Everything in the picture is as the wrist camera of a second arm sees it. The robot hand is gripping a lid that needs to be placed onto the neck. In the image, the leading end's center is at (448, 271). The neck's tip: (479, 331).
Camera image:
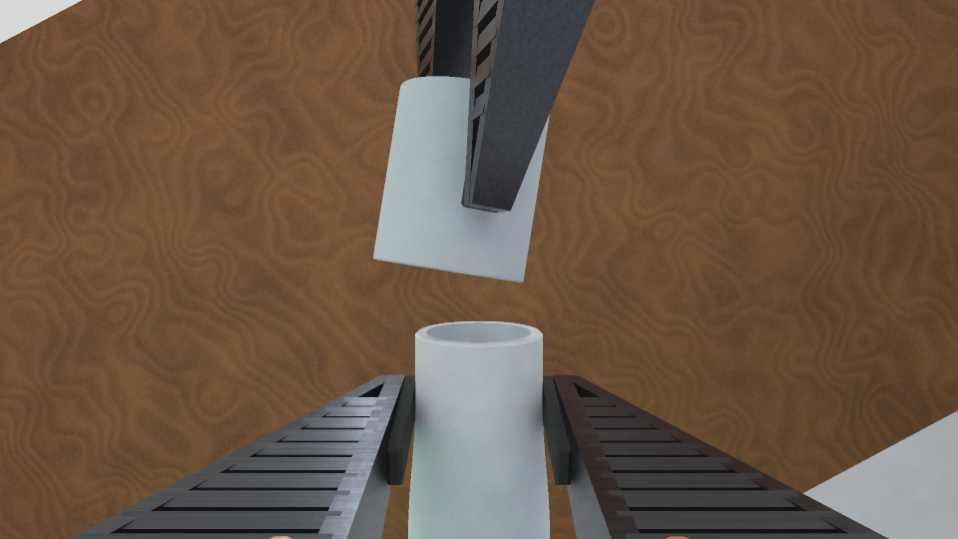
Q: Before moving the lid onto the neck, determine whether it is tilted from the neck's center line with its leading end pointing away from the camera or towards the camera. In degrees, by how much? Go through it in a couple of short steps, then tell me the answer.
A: If it were straight, the lid would be seen about 85° from end-on
It's seen about 90° from end-on
Its rear end leans 90 - 85 = 5° away from the camera, so its leading end points towards the camera
=> 5 deg towards

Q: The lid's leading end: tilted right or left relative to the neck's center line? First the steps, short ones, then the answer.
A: Leading end at (448, 271)
10 mm back along its center line: (457, 216)
If it were straight, that would be at (448, 215)
The difference has a component of 8.8 px right
At about 5.53 px/mm, that's 8.8 / 5.53 = 1.6 mm
Its rear end leans asin(1.6 / 10) = 9° that way, so its leading end points left
=> Left

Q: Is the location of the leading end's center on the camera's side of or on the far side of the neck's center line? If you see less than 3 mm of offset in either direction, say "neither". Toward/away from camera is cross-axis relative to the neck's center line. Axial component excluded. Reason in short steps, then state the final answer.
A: Leading end at (448, 271), neck at (479, 331)
Gap along the axis ≈ 11.3 mm
Pushed straight on, it lands at (448, 332)
Its miss has a component of 0.9 px towards the camera
Scale that way ≈ 1.02 px/mm
Offset = 0.9 / 1.02 = 0.9 mm
=> neither
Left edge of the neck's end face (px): (417, 331)
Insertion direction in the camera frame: [0.00, 1.00, 0.09]
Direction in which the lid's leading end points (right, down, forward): [-0.16, 0.99, -0.01]
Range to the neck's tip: 12.2 cm
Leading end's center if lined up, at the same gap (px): (479, 270)
